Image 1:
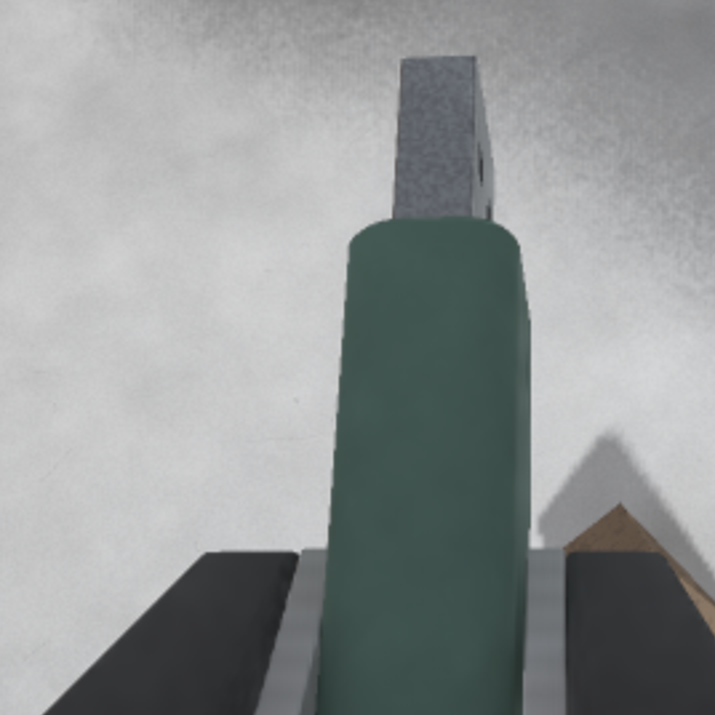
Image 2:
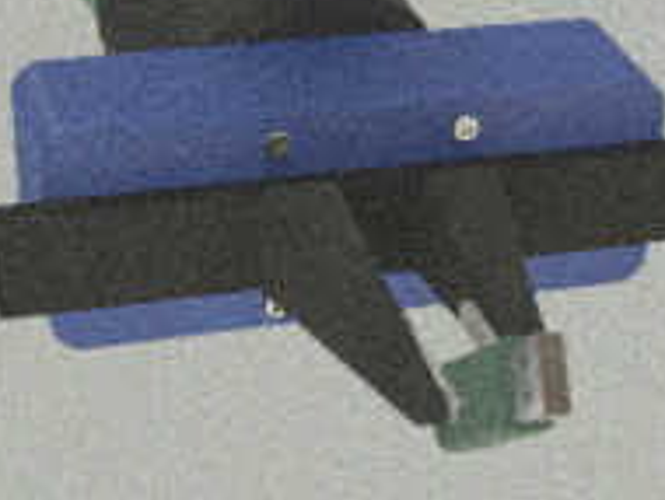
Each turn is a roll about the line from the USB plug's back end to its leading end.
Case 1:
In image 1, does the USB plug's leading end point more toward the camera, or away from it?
Away

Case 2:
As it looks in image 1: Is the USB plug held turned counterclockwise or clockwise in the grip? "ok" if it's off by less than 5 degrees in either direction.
ok

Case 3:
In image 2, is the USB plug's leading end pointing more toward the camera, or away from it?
Toward
